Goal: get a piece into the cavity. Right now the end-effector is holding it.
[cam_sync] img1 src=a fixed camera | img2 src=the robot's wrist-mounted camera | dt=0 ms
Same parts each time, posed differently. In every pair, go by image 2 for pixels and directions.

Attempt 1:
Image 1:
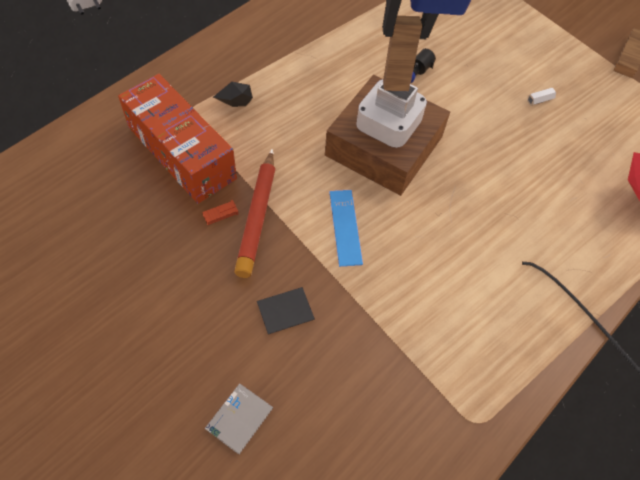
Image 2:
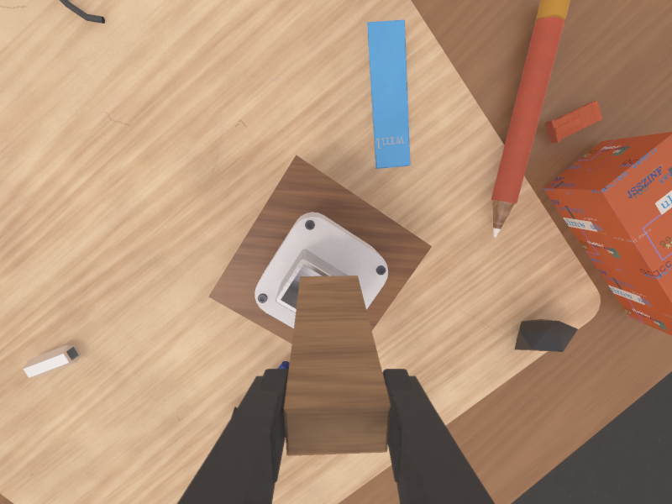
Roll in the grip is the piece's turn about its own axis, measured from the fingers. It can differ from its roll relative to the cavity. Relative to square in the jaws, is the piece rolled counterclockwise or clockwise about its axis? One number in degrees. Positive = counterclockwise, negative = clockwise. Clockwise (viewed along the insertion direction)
0
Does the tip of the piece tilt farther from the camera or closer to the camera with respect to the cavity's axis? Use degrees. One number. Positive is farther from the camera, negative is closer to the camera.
-9
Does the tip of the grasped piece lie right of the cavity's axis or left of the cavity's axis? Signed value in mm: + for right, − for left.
4.0
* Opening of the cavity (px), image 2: (319, 298)
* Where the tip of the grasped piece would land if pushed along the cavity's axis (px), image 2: (328, 284)

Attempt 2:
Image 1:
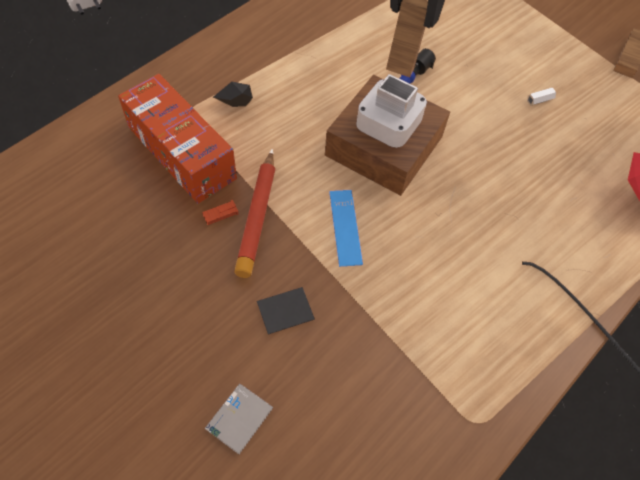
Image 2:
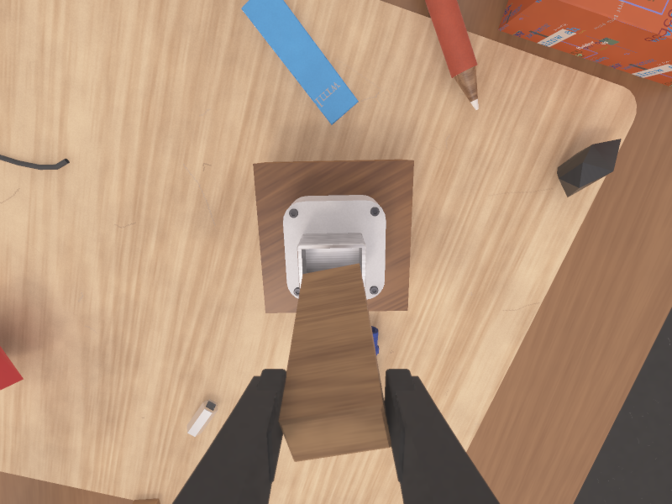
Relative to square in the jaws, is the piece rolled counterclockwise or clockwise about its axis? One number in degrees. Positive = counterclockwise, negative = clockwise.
12
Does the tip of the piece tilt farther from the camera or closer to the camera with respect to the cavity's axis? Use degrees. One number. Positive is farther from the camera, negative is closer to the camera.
-8
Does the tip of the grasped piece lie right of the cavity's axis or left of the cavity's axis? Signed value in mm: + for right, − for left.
1.1
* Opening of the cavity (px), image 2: (332, 267)
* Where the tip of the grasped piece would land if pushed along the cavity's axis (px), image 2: (334, 264)

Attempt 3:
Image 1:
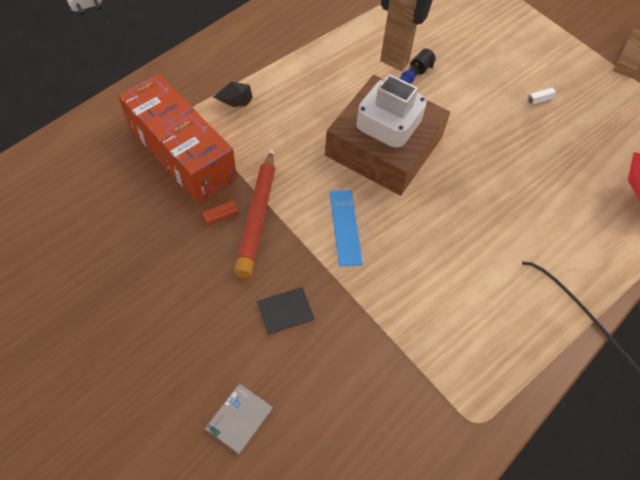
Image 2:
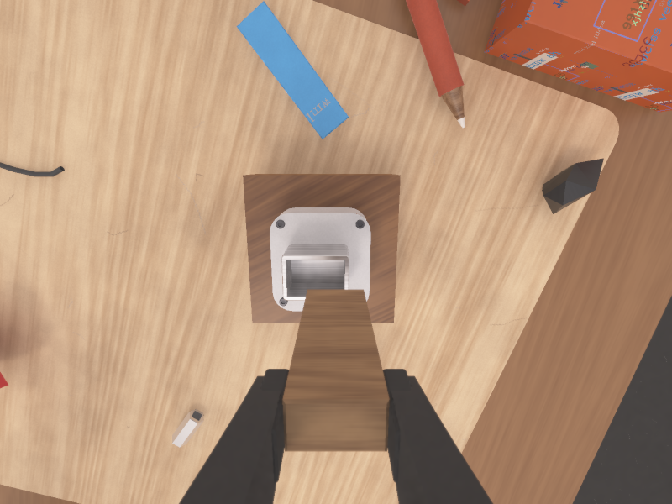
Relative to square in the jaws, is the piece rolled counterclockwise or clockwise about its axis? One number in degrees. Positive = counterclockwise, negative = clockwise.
0
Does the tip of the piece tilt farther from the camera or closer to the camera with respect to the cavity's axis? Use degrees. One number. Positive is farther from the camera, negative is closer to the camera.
0
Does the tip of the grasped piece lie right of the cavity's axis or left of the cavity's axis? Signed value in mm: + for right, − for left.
9.2
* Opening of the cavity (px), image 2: (315, 278)
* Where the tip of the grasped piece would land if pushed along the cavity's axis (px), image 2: (335, 284)

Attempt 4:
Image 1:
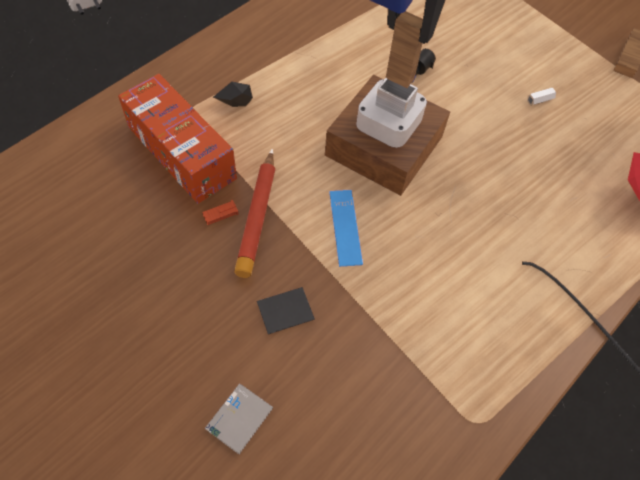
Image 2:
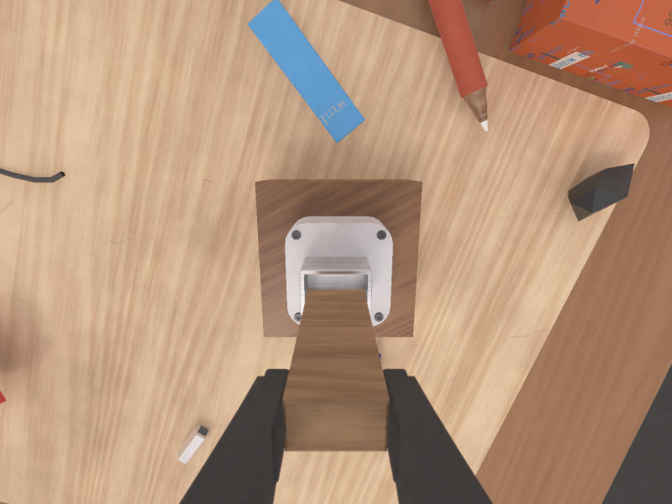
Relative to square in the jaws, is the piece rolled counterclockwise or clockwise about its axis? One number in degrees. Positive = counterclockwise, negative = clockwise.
0
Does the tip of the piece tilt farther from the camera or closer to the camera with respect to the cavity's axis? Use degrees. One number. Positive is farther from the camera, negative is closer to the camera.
0
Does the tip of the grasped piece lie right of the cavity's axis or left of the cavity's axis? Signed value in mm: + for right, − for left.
0.0
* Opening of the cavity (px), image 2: (335, 294)
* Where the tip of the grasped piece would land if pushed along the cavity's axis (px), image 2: (335, 294)

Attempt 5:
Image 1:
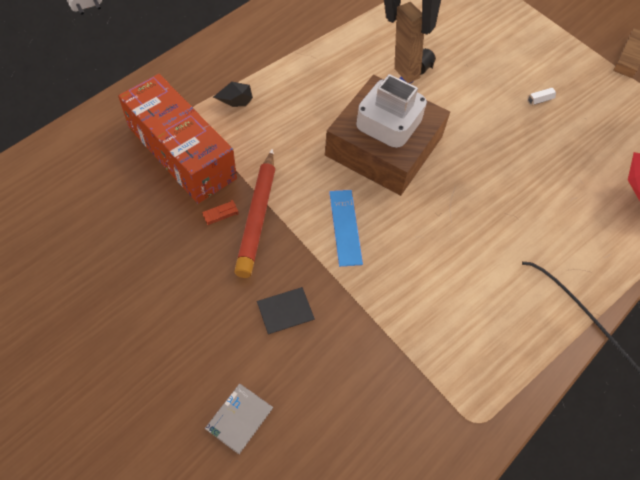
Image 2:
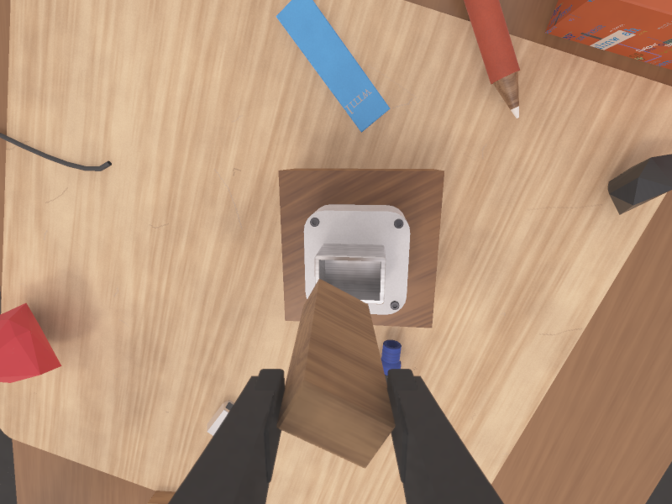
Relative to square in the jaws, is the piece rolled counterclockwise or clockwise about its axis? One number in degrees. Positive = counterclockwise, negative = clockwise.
-29
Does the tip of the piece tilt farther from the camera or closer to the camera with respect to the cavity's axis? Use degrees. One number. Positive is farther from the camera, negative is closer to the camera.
3
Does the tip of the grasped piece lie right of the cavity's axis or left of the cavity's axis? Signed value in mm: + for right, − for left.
-3.0
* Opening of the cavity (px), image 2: (349, 280)
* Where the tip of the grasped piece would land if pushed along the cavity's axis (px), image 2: (339, 289)

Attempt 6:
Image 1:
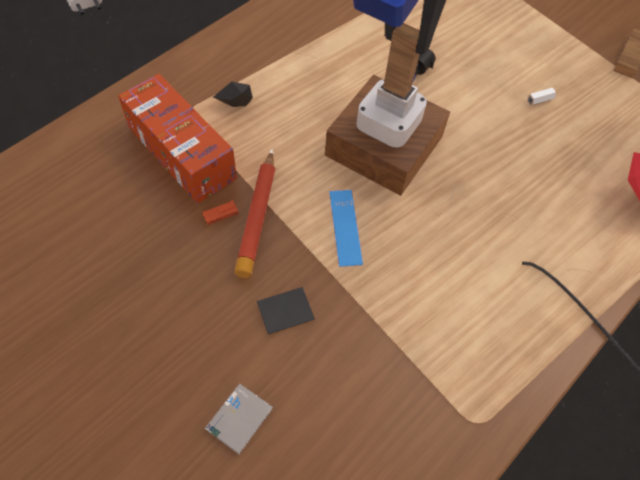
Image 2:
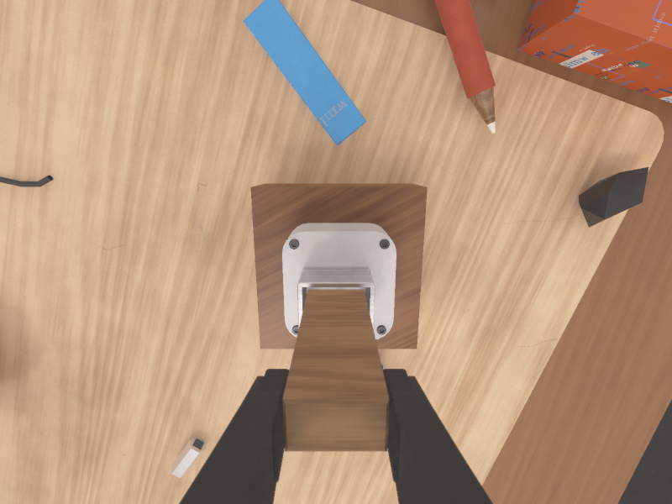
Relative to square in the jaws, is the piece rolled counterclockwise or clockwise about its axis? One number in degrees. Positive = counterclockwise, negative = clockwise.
0
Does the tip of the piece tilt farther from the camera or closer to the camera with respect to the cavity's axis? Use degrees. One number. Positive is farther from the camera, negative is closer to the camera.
0
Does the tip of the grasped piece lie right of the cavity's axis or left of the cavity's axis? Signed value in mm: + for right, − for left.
-0.1
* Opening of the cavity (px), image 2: (336, 308)
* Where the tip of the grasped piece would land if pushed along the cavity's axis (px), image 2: (335, 303)
